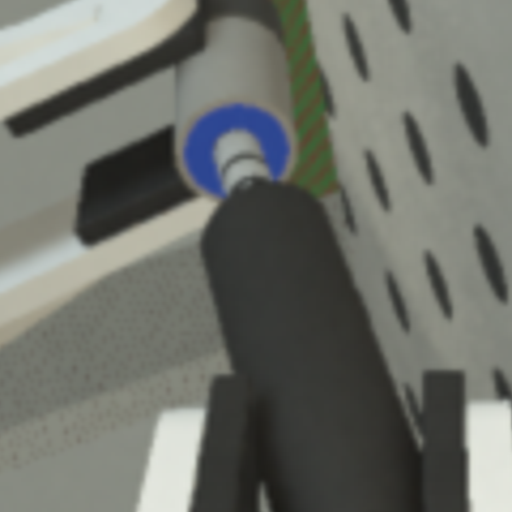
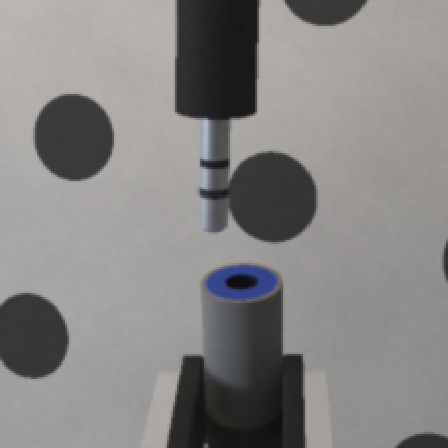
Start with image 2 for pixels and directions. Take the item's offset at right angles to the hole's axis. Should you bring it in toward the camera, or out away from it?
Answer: In toward the camera
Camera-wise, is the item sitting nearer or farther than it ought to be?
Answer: farther
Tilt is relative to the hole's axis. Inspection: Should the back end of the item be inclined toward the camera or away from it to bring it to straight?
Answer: The back end should be inclined 6° toward the camera.
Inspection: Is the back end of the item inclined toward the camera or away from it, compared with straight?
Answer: The back end is inclined 6° away from the camera.
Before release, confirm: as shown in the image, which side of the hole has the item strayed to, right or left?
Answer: Left
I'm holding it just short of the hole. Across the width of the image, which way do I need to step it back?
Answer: To the right.
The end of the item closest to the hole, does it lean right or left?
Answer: It leans left.
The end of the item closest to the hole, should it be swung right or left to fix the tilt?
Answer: It should be swung right.
